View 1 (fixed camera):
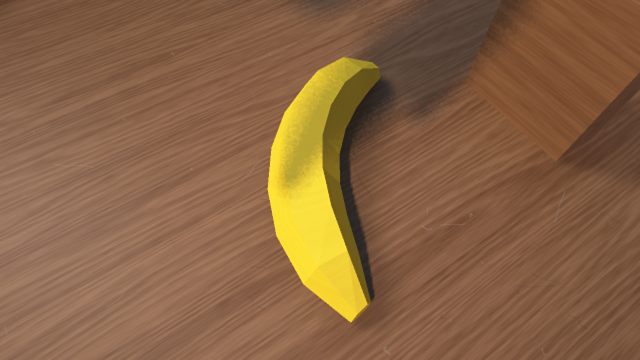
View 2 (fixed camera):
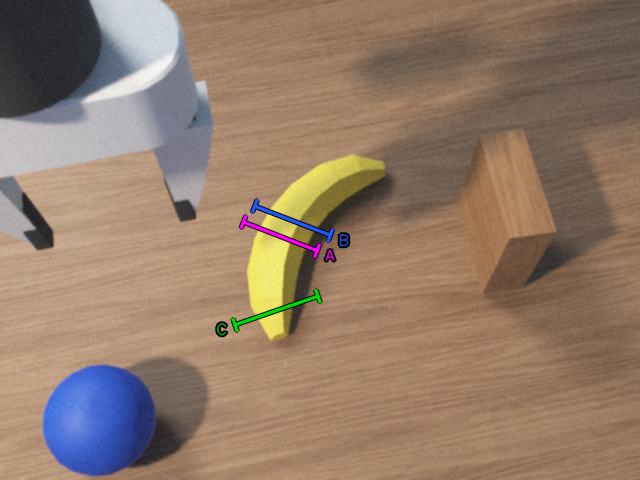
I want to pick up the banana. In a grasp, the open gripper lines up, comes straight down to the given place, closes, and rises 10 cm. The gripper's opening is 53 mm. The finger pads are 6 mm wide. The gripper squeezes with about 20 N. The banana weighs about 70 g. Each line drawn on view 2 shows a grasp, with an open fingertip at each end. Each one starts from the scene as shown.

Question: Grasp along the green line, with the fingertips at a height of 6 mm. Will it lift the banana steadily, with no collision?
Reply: Yes

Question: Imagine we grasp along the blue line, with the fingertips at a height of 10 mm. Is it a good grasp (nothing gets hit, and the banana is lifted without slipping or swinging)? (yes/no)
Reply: yes
